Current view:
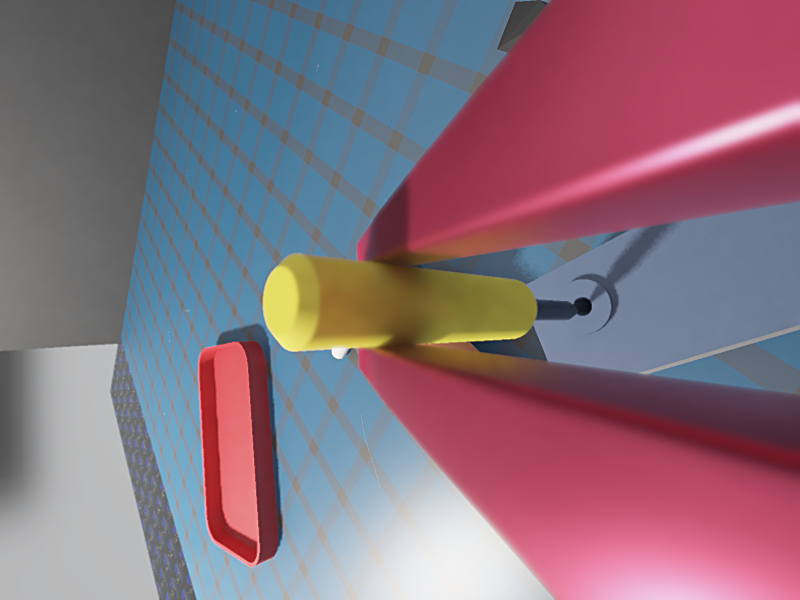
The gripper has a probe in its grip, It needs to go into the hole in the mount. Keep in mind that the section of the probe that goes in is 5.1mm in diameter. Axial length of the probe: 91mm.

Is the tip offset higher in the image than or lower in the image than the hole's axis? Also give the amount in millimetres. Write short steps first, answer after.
Tip at (578, 311), hole at (582, 306)
Gap along the axis ≈ 1.9 mm
Pushed straight in, it lands at (581, 310)
Its miss has a component of 4.4 px down in the image
Scale that way ≈ 3.53 px/mm
Offset = 4.4 / 3.53 = 1.2 mm
So: lower, 1.2 mm
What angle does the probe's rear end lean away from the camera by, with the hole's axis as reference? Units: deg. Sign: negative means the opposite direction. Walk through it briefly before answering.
If it were straight, the probe would be seen about 24° from end-on
It's seen about 24° from end-on
Its rear end leans 24 - 24 = 0°
So: 0
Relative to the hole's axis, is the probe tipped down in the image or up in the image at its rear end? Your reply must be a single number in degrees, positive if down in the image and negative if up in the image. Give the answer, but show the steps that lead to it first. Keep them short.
Tip at (578, 311)
50 mm back along its center line: (469, 307)
If it were straight, that would be at (469, 315)
The difference has a component of 7.5 px up in the image
At about 5.0 px/mm, that's 7.5 / 5.0 = 1.5 mm
Its rear end leans asin(1.5 / 50) = 2° that way, so its tip points down in the image
So: -2
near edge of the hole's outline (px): (592, 306)
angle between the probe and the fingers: 73°
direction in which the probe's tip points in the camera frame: [0.72, 0.03, 0.69]
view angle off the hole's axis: 23°
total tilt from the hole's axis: 2°
